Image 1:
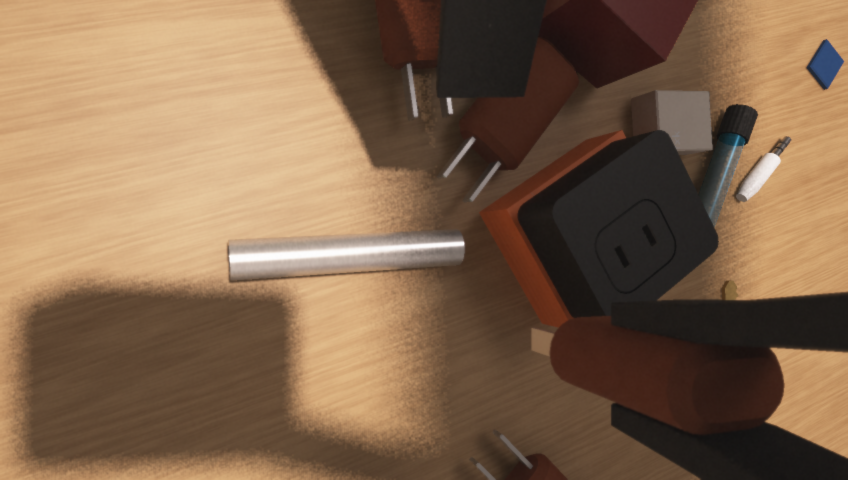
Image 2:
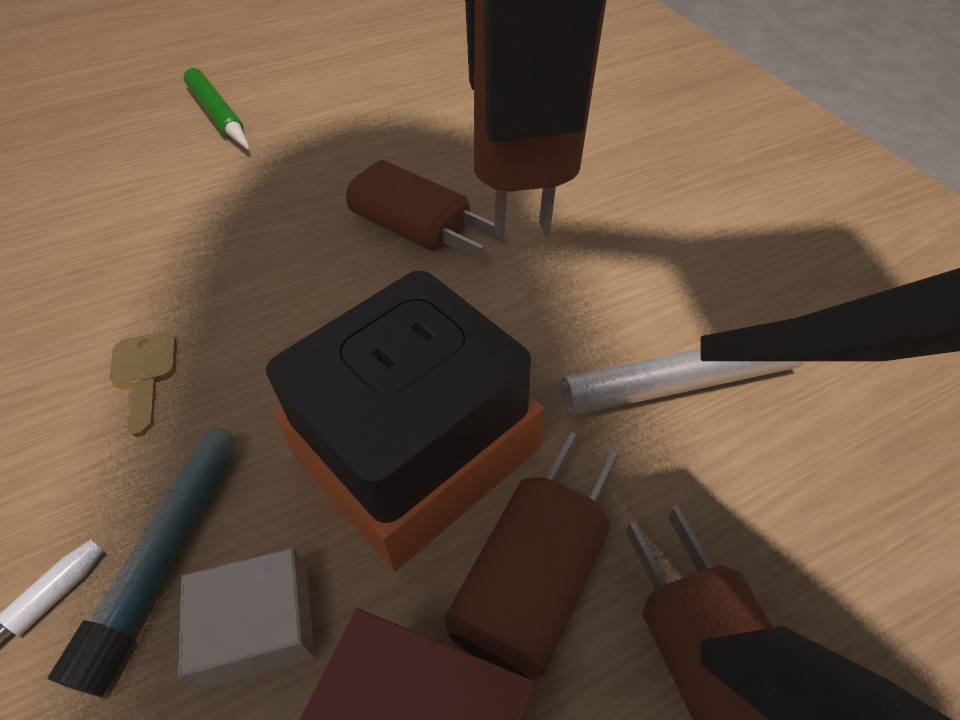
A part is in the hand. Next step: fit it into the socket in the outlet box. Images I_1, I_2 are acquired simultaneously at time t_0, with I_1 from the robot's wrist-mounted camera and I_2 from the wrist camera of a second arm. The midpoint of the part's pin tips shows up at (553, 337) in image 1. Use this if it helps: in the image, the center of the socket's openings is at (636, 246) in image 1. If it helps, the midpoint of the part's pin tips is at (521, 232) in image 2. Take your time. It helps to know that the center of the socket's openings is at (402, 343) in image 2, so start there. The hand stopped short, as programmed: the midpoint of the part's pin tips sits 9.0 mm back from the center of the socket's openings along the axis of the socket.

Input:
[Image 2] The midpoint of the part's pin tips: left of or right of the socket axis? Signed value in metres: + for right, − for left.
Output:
0.0334
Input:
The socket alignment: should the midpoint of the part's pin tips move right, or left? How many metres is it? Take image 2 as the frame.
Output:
0.0334 m left
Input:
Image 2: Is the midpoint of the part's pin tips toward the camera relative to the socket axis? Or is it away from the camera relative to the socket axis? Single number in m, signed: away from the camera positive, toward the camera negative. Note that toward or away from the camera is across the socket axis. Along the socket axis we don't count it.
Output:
0.0300
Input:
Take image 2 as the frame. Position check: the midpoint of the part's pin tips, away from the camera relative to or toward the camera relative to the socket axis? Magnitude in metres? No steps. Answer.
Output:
0.0300 m away
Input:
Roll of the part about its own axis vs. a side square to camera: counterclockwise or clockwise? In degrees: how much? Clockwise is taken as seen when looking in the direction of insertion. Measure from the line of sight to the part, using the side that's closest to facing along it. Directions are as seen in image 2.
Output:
15.6° counterclockwise
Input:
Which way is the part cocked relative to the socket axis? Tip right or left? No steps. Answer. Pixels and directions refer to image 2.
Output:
Left
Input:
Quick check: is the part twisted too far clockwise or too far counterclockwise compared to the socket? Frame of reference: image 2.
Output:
clockwise
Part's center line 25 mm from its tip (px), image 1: (606, 352)
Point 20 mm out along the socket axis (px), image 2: (392, 288)
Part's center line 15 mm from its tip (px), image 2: (525, 186)
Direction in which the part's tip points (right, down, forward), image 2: [-0.03, 0.62, 0.79]
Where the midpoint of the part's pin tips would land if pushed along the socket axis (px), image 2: (521, 256)
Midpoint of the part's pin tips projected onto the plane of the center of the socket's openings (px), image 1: (536, 332)
